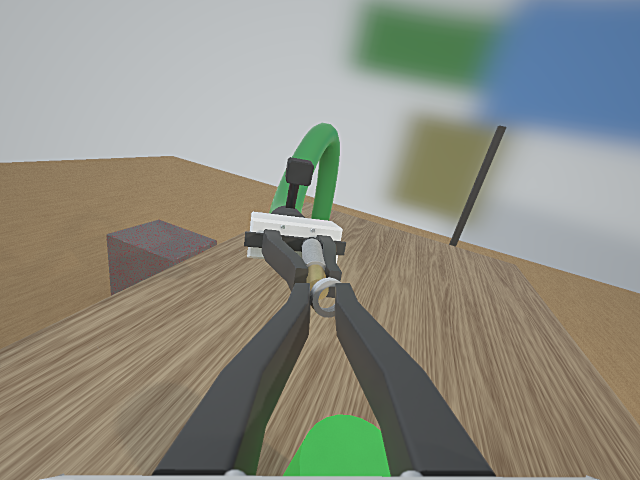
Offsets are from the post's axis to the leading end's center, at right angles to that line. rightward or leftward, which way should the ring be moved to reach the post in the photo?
leftward
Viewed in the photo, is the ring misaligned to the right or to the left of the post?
Right
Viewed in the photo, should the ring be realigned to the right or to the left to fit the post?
Left
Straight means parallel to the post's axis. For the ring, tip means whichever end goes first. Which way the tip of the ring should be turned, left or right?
It should be turned to the right.
